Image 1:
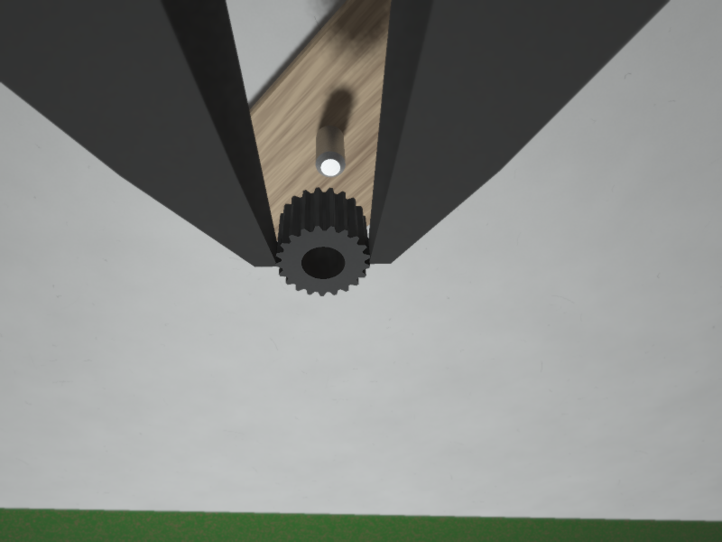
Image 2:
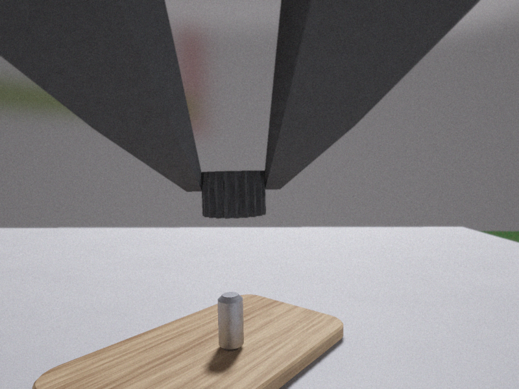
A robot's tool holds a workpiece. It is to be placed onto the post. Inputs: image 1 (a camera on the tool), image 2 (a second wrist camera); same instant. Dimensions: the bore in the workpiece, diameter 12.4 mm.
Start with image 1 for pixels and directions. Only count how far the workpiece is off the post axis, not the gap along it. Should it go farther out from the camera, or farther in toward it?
Farther out from the camera, 1.9 mm.

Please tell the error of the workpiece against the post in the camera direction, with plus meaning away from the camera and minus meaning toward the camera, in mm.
-1.9 mm

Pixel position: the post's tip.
[330, 167]

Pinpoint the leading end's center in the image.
[323, 223]

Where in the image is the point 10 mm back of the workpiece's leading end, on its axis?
[323, 244]

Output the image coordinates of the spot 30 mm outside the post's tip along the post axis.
[331, 218]

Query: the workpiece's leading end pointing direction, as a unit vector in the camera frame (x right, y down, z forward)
[-0.06, -0.68, 0.73]

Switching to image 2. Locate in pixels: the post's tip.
[230, 294]

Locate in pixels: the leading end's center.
[234, 214]

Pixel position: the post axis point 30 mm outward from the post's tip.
[228, 225]

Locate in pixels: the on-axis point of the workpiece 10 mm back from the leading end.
[233, 191]

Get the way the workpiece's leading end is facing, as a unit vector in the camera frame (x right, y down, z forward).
[0.02, 1.00, 0.06]

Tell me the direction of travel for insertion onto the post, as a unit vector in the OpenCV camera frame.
[0.02, 1.00, 0.03]

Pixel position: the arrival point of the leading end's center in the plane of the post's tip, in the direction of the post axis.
[236, 295]

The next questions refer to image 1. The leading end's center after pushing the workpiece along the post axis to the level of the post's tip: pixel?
[322, 163]
